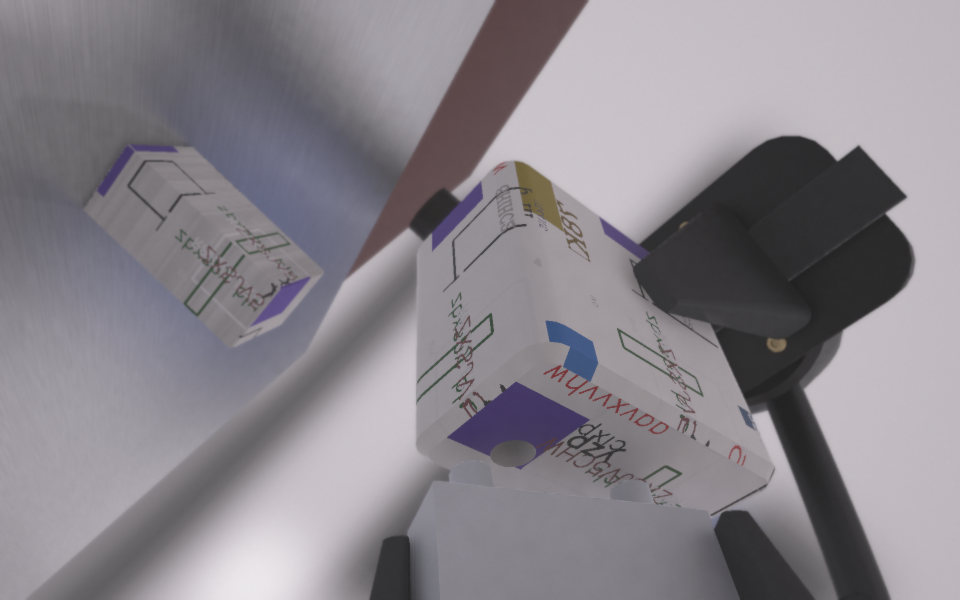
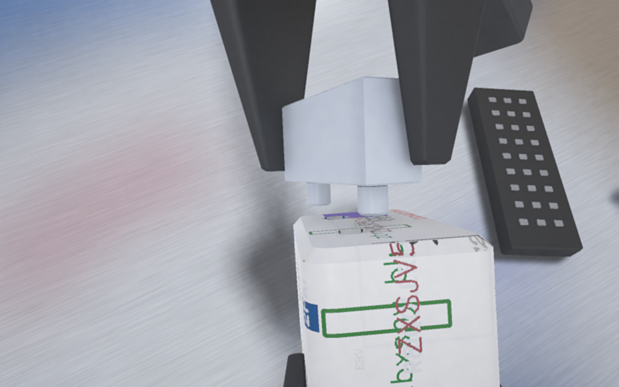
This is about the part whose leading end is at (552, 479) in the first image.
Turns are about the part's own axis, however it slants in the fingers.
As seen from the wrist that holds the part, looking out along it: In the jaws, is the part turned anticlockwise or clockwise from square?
clockwise
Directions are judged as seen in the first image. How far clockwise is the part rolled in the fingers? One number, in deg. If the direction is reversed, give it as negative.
19
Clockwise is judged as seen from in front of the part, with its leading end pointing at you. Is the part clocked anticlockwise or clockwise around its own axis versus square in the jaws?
anticlockwise
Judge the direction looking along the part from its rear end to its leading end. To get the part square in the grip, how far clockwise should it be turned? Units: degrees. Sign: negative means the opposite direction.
-19
